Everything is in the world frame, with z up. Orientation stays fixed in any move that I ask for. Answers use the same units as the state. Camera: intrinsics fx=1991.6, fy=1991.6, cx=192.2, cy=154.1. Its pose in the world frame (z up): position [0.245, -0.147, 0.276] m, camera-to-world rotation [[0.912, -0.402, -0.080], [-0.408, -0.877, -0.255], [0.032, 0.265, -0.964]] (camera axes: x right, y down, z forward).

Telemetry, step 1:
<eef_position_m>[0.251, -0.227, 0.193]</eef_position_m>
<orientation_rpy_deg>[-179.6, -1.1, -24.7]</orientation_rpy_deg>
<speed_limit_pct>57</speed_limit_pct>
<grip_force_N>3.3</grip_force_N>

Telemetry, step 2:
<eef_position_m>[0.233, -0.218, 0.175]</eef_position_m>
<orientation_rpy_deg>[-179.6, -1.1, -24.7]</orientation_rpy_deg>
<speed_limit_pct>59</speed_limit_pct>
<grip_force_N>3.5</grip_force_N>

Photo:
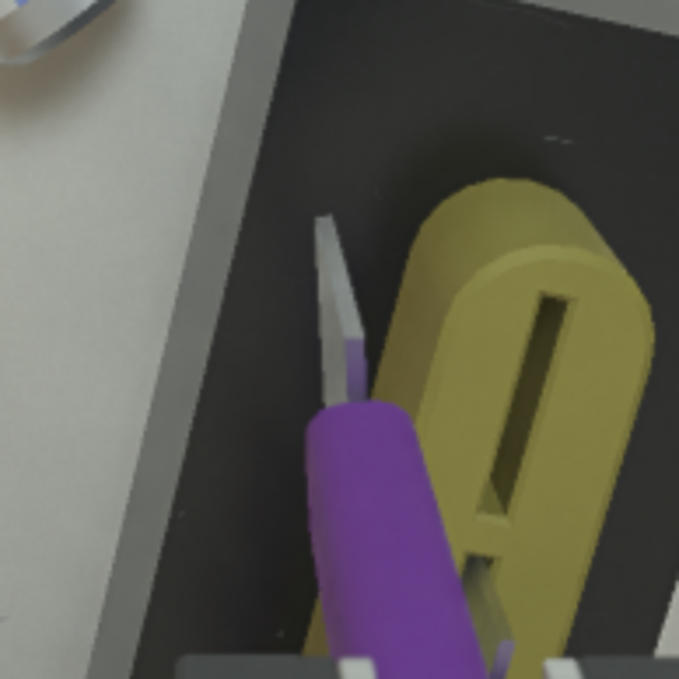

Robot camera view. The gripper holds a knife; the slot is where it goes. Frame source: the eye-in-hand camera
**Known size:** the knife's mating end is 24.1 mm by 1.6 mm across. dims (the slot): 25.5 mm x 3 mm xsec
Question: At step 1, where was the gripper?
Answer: [0.251, -0.227, 0.193]

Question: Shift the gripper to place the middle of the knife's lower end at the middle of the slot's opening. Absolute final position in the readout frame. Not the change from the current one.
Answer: [0.248, -0.238, 0.175]
